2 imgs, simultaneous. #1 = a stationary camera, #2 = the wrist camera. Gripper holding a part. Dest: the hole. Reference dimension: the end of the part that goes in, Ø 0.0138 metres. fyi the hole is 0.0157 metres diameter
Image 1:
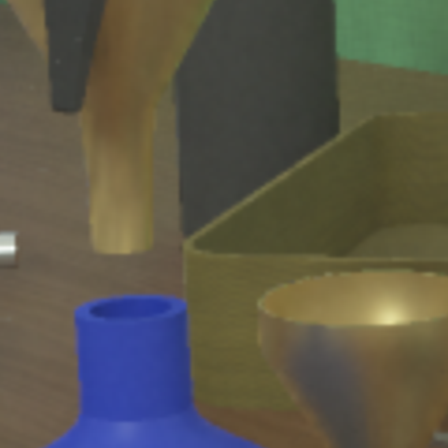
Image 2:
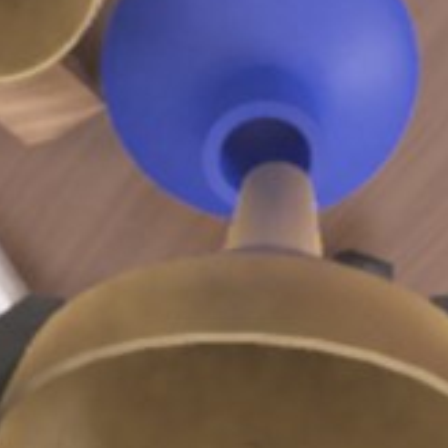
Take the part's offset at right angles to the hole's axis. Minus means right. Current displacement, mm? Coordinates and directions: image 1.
0.9 mm

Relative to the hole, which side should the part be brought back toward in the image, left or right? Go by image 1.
Right

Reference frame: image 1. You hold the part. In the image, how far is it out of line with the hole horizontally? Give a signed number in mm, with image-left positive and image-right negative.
+0.9 mm

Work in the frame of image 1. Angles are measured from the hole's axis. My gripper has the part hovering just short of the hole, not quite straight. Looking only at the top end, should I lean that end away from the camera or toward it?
Toward the camera.

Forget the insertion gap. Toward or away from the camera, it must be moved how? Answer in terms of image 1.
Away from the camera

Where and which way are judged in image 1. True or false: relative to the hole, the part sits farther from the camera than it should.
False
